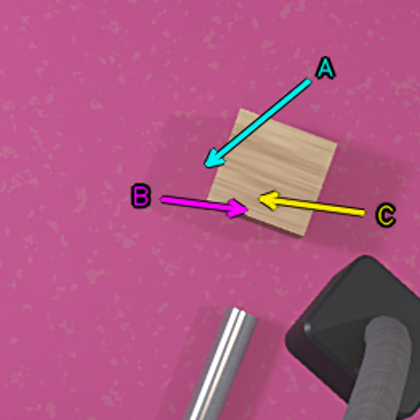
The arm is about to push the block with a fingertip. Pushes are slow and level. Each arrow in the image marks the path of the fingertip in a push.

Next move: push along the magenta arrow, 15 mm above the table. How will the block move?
It slides, and turns counterclockwise by about 25° (seen from above).

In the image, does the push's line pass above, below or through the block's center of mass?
Below it

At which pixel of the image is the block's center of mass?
(269, 175)

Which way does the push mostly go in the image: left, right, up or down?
right

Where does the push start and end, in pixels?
From (163, 199) to (243, 210)
